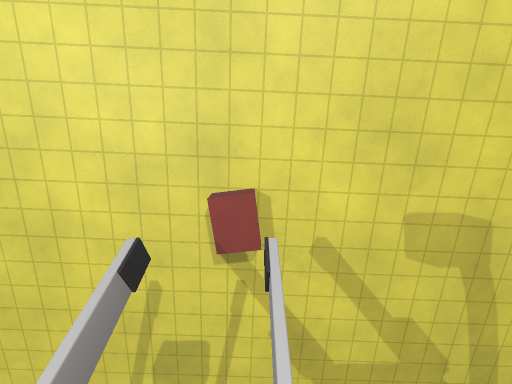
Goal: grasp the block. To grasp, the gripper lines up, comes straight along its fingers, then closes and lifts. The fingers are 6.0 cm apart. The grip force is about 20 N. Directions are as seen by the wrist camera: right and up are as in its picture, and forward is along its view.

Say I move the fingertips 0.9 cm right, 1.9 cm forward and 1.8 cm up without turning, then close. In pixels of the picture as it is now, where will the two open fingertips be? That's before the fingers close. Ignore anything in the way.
(178, 209) and (278, 208)

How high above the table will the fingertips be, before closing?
2.8 cm

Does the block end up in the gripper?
No

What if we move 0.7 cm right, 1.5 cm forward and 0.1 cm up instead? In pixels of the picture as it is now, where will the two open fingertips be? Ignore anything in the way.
(171, 239) and (274, 239)

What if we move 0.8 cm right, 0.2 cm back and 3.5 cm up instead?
(160, 179) and (280, 179)
